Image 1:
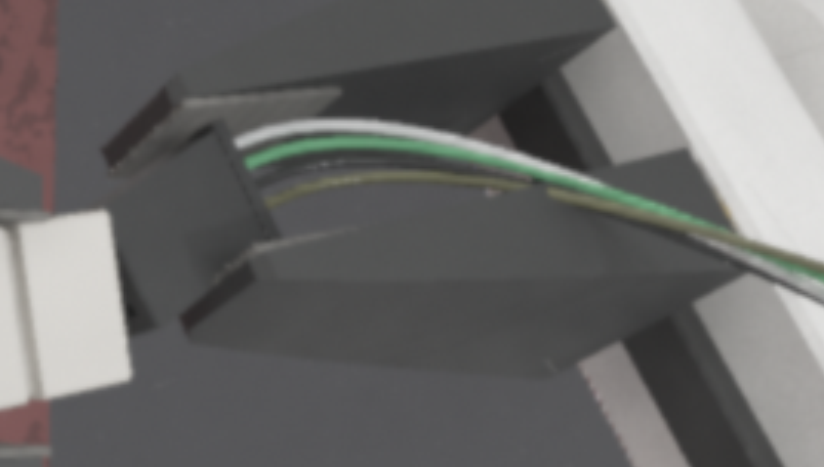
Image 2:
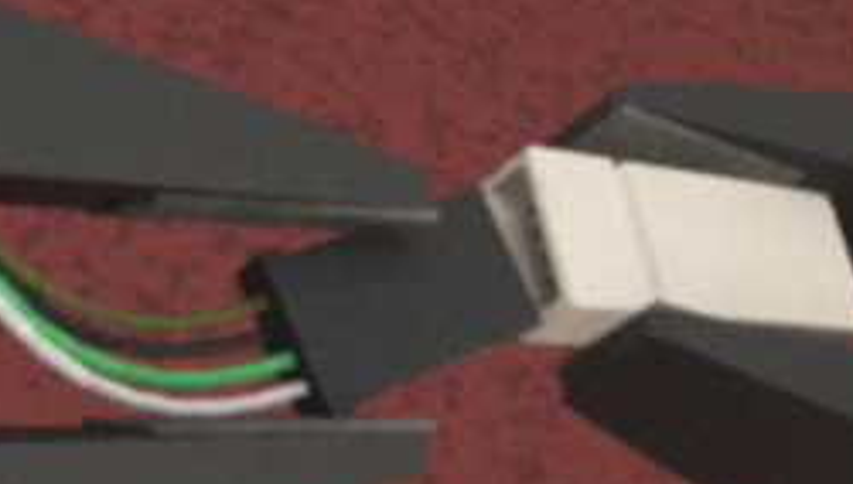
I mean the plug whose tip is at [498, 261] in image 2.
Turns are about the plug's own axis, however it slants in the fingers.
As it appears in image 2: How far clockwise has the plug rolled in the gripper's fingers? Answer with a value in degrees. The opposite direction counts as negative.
-16.2
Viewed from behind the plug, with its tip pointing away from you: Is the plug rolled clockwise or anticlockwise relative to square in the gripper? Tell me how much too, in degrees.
anticlockwise, 16.2°
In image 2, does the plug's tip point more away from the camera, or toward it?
away
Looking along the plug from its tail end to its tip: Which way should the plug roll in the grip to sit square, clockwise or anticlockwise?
clockwise
